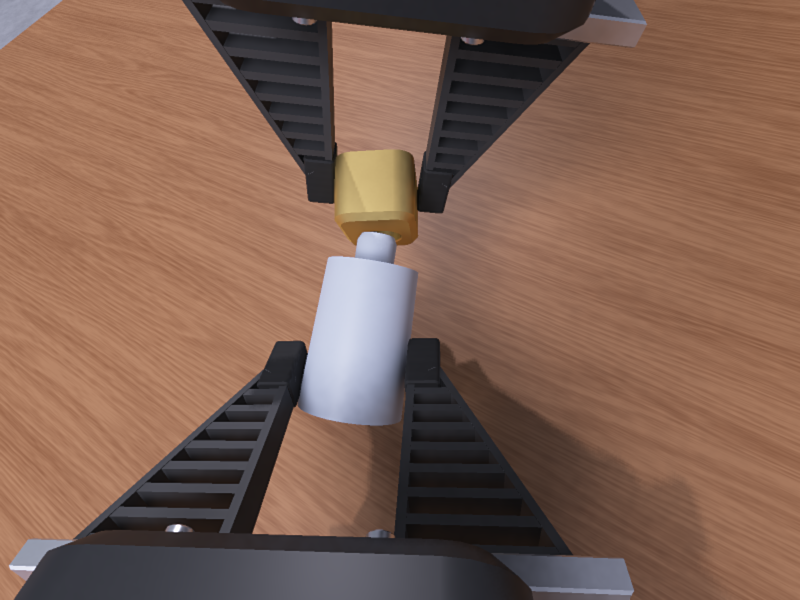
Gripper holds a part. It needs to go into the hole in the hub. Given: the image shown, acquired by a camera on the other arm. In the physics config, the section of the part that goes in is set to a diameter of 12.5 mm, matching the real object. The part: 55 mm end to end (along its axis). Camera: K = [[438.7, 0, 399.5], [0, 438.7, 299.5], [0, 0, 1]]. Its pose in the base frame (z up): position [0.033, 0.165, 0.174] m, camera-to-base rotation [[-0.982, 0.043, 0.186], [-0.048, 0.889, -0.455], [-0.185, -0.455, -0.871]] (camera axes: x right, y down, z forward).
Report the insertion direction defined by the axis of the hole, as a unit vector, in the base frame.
[0.00, -0.95, 0.31]
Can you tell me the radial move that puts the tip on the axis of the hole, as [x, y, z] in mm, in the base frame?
[2.3, -4.2, -12.7]
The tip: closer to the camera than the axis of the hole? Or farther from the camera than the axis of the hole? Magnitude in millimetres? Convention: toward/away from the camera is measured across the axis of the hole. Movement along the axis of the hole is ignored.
closer, 13.6 mm
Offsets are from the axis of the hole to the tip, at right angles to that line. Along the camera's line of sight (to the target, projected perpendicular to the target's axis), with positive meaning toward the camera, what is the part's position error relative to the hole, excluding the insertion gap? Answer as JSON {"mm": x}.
{"mm": 13.6}
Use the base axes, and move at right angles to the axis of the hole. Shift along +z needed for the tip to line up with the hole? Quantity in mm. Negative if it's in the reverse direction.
-12.7
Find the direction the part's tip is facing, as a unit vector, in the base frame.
[-0.19, -0.91, 0.38]
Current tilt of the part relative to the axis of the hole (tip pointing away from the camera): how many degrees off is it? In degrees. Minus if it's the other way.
-7
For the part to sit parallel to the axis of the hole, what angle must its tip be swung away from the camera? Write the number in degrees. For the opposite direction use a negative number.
+7
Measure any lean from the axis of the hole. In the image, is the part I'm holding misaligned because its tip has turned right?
Yes
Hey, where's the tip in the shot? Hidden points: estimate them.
(378, 236)
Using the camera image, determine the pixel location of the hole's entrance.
(380, 237)
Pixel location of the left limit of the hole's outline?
(360, 237)
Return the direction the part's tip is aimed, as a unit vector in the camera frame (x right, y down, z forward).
[0.16, -0.99, 0.05]
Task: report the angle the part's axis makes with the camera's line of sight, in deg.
79 deg
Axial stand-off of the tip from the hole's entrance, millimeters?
3.7 mm
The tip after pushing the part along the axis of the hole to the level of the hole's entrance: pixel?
(378, 224)
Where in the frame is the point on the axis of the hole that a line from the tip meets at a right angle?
(381, 248)
